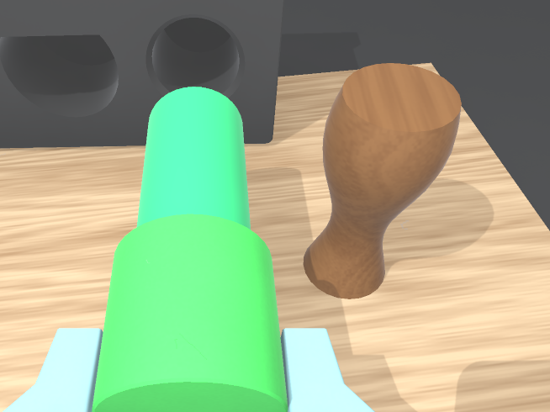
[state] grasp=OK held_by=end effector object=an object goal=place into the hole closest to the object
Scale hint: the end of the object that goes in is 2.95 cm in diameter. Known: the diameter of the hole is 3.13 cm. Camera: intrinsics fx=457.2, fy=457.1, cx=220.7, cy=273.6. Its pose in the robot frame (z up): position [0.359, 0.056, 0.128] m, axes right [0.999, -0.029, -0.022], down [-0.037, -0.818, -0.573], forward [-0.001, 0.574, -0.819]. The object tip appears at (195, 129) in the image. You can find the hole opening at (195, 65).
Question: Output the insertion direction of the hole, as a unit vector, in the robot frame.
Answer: [0.03, 1.00, 0.00]

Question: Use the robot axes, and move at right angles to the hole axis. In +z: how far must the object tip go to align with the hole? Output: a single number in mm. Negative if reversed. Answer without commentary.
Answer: 0.4

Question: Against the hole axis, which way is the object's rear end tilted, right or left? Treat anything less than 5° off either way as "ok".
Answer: ok

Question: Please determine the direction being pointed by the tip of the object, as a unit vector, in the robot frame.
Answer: [0.01, 1.00, -0.01]

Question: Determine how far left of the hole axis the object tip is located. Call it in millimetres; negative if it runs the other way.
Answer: -1.2

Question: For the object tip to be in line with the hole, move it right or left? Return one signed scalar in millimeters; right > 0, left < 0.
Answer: -1.2

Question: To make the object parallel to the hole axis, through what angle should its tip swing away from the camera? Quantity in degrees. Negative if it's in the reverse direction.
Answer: 0

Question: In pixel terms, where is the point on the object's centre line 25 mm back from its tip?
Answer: (194, 185)

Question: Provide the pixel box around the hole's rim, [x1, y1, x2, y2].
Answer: [151, 20, 239, 103]

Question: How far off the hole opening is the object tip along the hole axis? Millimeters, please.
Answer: 35.4 mm

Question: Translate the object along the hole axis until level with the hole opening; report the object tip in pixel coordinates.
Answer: (199, 66)
